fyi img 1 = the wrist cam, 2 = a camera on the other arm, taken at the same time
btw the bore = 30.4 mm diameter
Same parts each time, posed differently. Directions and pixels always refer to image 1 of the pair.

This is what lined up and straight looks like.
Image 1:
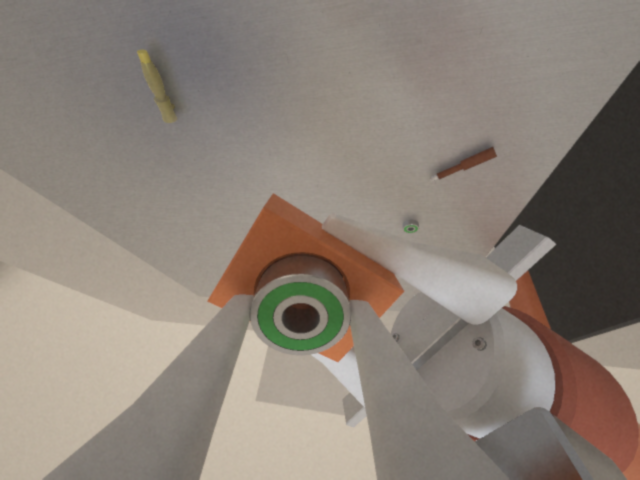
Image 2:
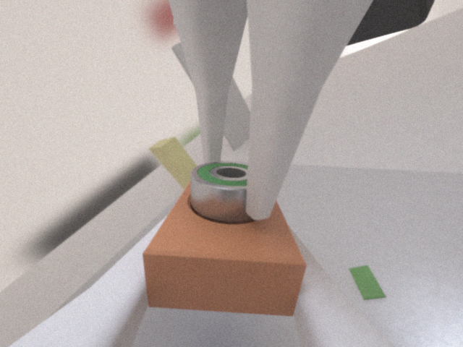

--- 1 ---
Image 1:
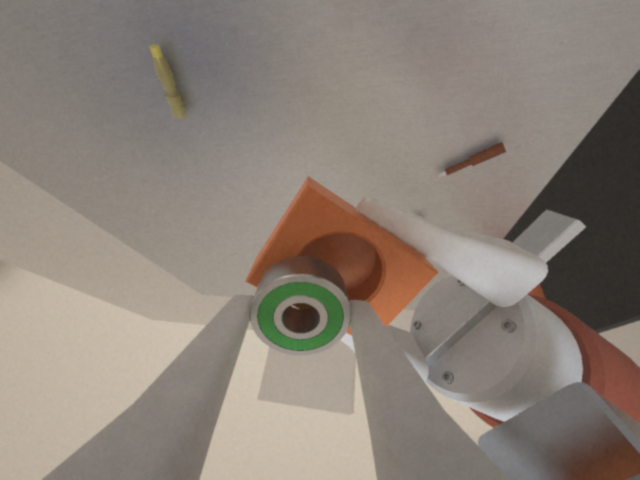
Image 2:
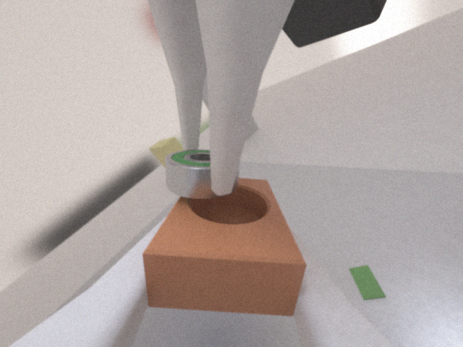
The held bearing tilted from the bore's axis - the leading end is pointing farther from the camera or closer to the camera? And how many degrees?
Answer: 0°

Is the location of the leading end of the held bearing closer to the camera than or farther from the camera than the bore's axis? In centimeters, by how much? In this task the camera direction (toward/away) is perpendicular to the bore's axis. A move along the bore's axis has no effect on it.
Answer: Farther, 0.50 cm

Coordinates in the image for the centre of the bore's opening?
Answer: [339, 275]

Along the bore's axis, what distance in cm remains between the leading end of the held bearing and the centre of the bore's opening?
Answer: 0.34 cm

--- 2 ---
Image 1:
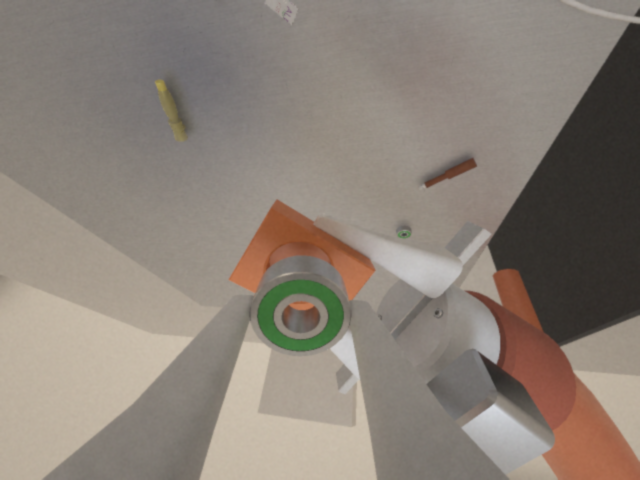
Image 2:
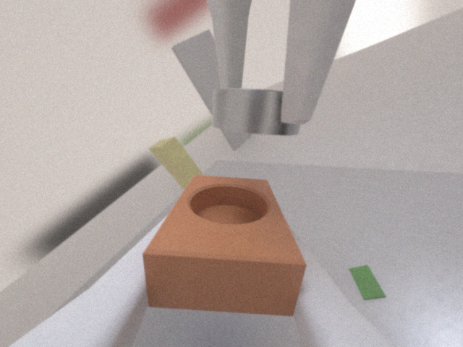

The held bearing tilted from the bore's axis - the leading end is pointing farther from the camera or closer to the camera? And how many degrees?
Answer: 0°

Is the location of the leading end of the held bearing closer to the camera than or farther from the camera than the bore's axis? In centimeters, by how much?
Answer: Closer, 0.69 cm

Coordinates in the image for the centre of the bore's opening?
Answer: [299, 273]

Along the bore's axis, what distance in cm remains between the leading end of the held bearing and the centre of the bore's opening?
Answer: 2.78 cm
